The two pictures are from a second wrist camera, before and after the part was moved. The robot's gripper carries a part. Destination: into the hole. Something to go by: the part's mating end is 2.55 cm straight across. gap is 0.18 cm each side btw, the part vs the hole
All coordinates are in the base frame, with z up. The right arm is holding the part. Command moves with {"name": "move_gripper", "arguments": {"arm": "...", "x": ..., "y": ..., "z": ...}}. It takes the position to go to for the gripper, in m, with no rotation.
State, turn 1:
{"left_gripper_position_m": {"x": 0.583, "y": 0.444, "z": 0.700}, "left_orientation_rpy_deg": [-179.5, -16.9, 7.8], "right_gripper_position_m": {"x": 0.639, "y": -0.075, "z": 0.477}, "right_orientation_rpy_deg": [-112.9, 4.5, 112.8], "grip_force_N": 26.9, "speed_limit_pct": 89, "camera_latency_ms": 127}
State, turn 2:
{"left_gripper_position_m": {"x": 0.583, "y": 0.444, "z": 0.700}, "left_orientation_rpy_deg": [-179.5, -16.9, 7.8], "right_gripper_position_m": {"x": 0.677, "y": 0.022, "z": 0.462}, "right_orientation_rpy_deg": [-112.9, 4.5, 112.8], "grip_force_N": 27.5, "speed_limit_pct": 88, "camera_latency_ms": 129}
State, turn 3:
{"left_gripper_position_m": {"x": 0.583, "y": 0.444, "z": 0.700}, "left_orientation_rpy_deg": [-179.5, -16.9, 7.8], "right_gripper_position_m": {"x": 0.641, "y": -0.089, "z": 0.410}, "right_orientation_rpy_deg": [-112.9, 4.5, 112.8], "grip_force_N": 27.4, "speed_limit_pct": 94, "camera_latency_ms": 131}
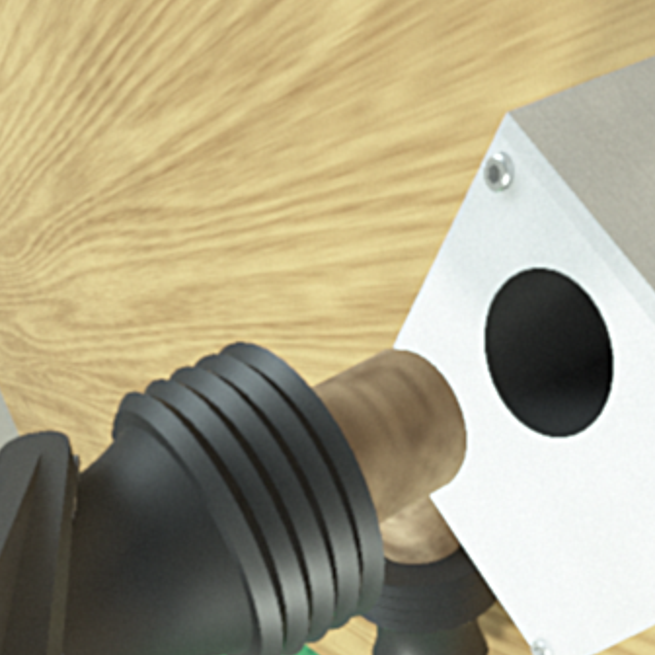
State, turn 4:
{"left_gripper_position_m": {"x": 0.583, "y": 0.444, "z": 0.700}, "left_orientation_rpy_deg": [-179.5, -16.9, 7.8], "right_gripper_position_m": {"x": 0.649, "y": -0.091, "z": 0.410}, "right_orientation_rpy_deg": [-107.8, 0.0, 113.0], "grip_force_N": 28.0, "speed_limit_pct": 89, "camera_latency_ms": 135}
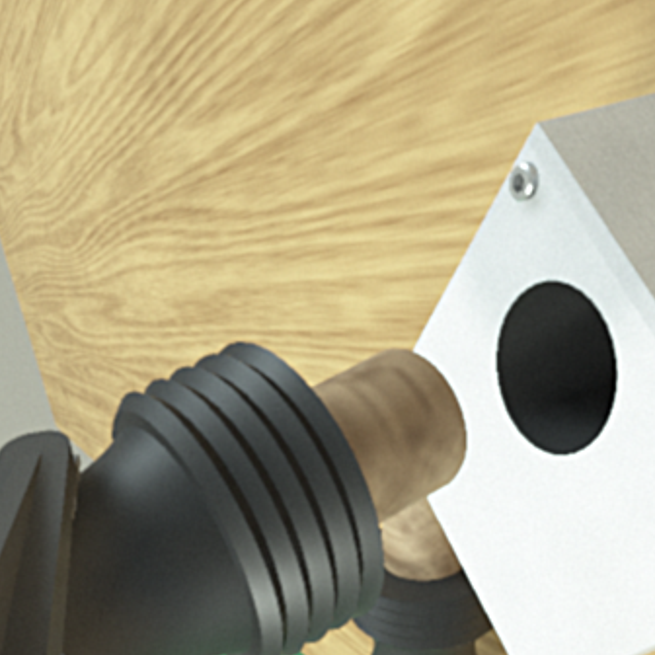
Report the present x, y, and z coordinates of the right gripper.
{"x": 0.649, "y": -0.091, "z": 0.410}
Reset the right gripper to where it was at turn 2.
{"name": "move_gripper", "arguments": {"arm": "right", "x": 0.677, "y": 0.022, "z": 0.462}}
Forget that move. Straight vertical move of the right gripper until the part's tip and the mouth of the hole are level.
{"name": "move_gripper", "arguments": {"arm": "right", "x": 0.649, "y": -0.091, "z": 0.385}}
